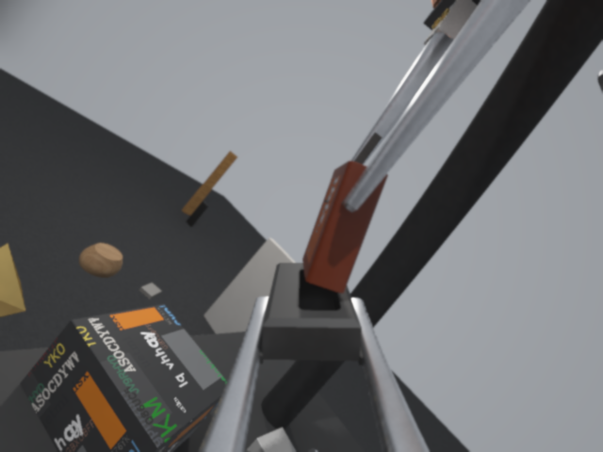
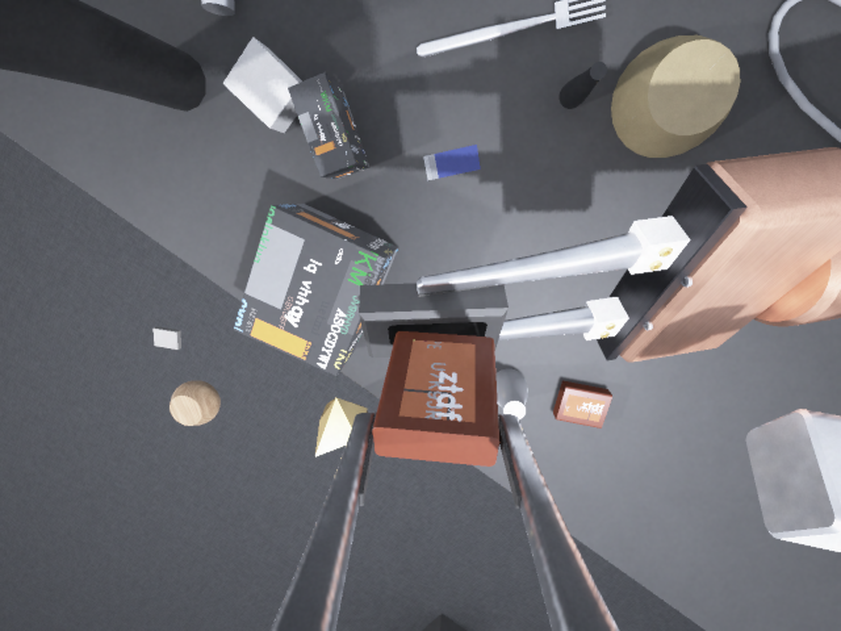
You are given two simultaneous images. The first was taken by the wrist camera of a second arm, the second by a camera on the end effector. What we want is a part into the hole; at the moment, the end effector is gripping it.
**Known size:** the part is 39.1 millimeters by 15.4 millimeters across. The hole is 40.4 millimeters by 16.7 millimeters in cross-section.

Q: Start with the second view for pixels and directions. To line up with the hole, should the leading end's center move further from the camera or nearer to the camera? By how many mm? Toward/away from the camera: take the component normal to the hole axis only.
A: 0.7 mm further
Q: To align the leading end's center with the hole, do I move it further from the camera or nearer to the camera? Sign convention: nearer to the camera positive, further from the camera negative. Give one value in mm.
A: -0.7
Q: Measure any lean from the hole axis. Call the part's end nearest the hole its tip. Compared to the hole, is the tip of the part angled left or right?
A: Right.
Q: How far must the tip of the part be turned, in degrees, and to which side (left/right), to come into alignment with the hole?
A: 7 degrees, left
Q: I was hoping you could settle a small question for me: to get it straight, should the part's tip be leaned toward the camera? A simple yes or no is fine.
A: Yes
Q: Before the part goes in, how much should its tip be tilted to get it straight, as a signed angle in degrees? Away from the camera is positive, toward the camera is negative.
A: -19°
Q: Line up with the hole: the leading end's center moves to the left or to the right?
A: left
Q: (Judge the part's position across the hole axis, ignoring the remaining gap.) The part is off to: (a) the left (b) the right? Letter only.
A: b
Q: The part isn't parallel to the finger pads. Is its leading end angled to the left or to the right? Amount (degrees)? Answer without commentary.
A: 5 degrees right
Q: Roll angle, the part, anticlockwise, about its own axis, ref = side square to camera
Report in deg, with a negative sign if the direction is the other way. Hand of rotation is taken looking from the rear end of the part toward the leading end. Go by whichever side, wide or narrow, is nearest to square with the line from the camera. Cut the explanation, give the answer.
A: 2
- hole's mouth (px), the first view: (317, 286)
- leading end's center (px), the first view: (320, 273)
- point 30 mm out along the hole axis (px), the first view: (319, 221)
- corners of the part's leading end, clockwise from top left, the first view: (301, 258), (330, 268), (345, 294), (305, 281)
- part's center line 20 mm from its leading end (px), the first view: (336, 230)
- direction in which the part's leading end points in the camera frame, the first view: [-0.33, 0.94, 0.09]
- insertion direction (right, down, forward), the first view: [-0.01, 0.97, 0.24]
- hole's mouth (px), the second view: (437, 334)
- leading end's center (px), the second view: (444, 348)
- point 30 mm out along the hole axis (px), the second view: (442, 402)
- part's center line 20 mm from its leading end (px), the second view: (440, 385)
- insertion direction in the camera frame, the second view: [-0.04, -0.83, 0.55]
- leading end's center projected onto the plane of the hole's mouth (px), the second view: (442, 333)
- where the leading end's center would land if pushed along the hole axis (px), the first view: (319, 289)
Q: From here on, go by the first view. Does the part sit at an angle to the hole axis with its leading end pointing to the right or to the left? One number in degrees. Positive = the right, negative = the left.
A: -18
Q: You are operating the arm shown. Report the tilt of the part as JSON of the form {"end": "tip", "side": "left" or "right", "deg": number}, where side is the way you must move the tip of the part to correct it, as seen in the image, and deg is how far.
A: {"end": "tip", "side": "right", "deg": 18}
